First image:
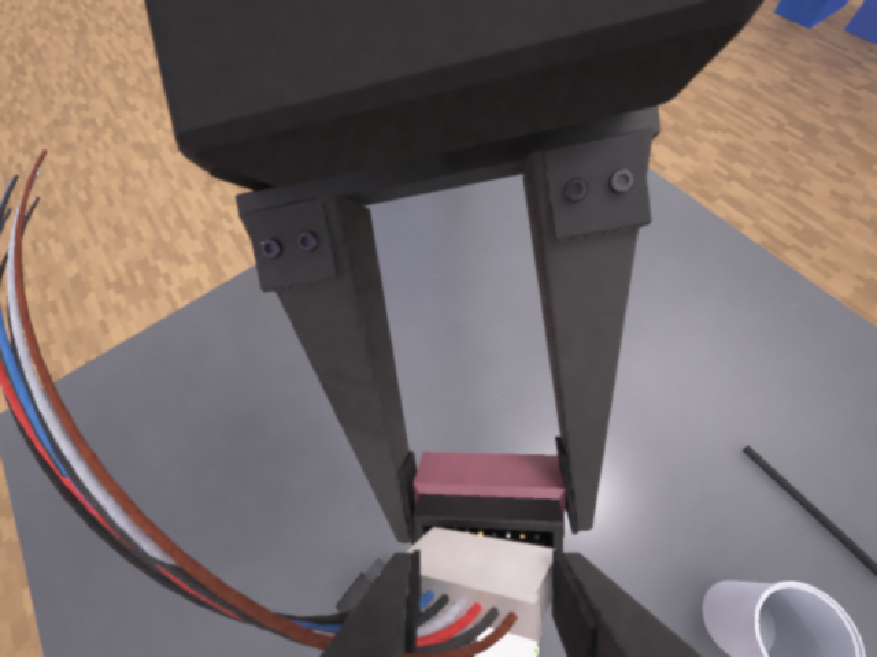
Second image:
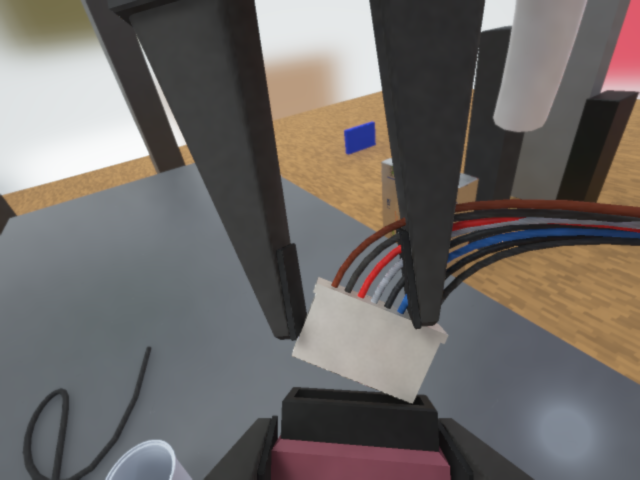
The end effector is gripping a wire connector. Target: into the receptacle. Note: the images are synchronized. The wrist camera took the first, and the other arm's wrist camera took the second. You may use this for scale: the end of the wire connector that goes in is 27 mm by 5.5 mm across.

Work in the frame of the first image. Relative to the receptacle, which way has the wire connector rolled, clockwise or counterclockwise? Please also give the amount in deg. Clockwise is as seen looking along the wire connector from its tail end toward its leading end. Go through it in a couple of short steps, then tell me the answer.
Across its leading end, its midline runs from (435, 539) to (560, 563)
Matched to the receptacle, that would run from (435, 531) to (560, 573)
So it's rolled about 8° counterclockwise
=> 8° counterclockwise

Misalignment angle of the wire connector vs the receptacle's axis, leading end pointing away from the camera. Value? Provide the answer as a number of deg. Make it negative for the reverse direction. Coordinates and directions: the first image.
+13

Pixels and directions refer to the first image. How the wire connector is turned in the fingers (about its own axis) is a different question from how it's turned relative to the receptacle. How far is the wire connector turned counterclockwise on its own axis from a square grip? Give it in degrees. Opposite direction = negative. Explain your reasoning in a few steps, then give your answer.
Across its leading end, its midline runs from (435, 539) to (560, 563)
Square in the fingers, that would run from (435, 532) to (561, 571)
So it's rolled about 7° counterclockwise
=> +7

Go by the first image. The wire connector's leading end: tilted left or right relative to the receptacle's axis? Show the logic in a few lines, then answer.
Leading end at (493, 550)
10 mm back along its center line: (471, 578)
If it were straight, that would be at (492, 594)
The difference has a component of 21.7 px left
At about 5.63 px/mm, that's 21.7 / 5.63 = 3.9 mm
Its tail end leans asin(3.9 / 10) = 23° that way, so its leading end points right
=> Right

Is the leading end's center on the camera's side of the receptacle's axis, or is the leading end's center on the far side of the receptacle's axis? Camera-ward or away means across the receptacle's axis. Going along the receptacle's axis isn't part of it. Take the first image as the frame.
Camera's side

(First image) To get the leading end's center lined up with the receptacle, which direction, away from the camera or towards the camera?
Away

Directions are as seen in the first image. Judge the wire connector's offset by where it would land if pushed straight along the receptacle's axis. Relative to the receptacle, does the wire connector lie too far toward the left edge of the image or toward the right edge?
It lies too far toward the right edge.
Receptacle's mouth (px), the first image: (487, 539)
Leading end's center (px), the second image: (351, 373)
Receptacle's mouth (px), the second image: (357, 396)
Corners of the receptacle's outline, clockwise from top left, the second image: (298, 389), (419, 396), (424, 405), (293, 397)
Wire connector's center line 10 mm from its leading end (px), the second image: (368, 332)
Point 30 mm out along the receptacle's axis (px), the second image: (357, 261)
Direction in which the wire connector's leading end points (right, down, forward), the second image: [-0.36, 0.92, 0.11]
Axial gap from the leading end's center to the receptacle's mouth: 5.3 mm
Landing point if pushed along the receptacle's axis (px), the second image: (350, 399)
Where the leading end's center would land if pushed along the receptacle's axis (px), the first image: (493, 531)
